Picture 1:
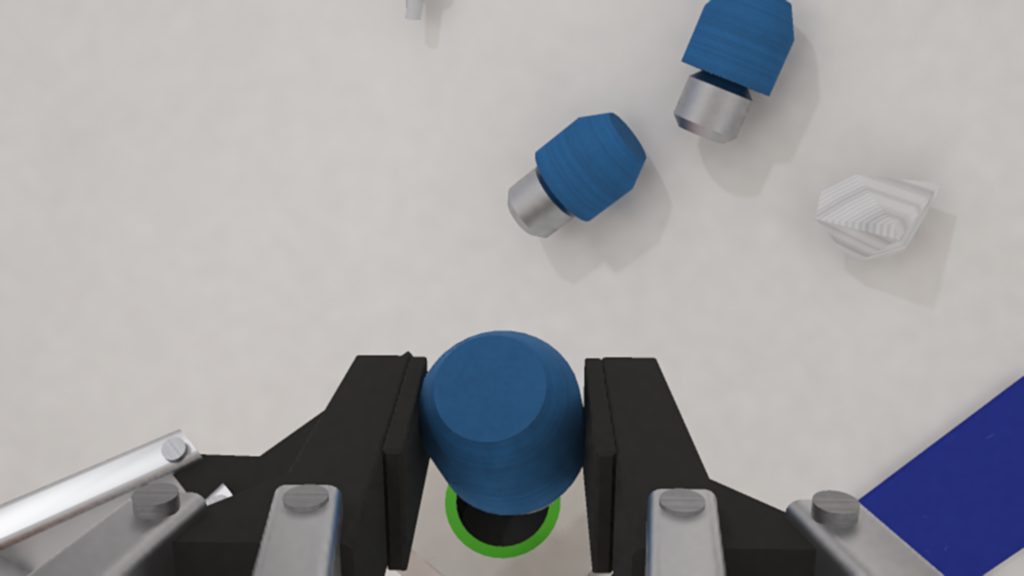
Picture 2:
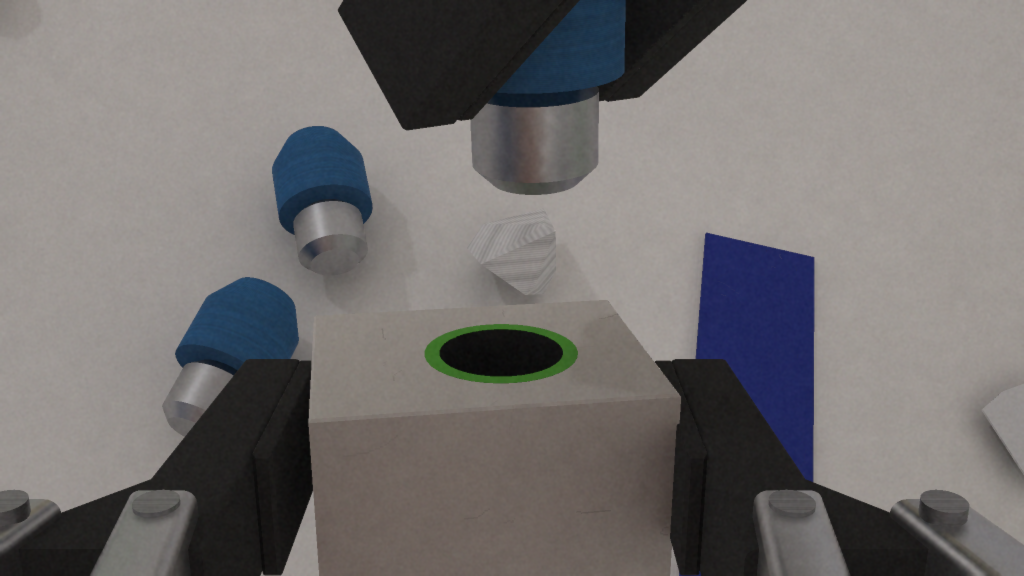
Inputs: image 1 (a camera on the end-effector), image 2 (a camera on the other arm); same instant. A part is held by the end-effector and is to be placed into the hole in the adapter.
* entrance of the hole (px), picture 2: (501, 351)
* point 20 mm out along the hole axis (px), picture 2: (500, 206)
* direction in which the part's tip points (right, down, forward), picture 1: [0.13, 0.45, 0.89]
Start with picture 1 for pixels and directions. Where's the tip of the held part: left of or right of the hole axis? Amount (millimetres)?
right, 4.0 mm
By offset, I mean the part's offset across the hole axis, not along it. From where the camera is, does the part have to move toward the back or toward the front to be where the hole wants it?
back
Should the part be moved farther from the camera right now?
Yes
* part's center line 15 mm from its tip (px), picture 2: (533, 62)
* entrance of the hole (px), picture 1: (502, 500)
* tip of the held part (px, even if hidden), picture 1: (523, 467)
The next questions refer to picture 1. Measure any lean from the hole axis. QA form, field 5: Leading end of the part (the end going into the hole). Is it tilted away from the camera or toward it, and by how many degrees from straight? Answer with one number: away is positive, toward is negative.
2°
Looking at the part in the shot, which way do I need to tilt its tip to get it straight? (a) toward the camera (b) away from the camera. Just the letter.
a
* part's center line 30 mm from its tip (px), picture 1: (495, 400)
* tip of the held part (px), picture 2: (535, 180)
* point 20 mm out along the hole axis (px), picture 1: (497, 461)
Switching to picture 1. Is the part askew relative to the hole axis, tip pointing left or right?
right
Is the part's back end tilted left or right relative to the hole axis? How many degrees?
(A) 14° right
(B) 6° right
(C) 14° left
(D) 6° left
D
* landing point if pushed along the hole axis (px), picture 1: (526, 511)
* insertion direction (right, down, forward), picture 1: [0.04, 0.49, 0.87]
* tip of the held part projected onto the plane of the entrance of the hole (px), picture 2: (533, 347)
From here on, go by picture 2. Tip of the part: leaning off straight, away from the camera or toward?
Away
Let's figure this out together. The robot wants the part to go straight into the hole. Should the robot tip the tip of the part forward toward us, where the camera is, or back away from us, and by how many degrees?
Forward toward us, 6 degrees.
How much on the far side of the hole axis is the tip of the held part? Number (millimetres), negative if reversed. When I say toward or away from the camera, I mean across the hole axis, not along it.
1.7
